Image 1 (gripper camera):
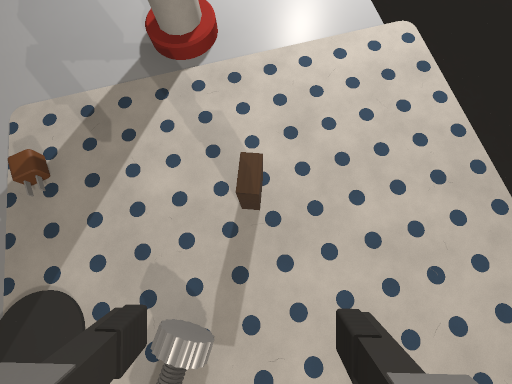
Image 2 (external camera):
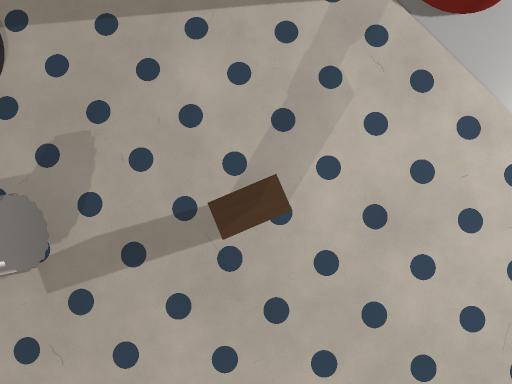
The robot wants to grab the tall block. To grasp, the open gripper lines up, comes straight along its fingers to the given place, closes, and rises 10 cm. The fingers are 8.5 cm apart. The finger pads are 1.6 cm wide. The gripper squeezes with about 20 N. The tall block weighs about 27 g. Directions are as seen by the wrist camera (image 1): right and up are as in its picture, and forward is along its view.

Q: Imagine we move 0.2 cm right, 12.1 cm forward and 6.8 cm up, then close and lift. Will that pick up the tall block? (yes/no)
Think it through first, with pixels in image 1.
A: Open fingertips: (205, 184) and (296, 185)
Their height above the table: 3.5 cm
Way in: clear.
The fingers overlap it by 3.1 cm from their tips.
Width at the pads: 2.0 cm
Once gripped, the pads press on it head-on.
Weight: about 27 g
Center of mass: (251, 184)
The pads can hold that.
Answer: yes

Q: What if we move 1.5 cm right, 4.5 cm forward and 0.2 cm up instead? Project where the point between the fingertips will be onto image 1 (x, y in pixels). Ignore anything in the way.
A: (268, 284)

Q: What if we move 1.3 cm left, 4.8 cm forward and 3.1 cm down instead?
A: (224, 335)

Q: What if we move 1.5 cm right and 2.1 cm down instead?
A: (273, 375)

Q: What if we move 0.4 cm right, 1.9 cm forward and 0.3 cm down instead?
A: (251, 312)
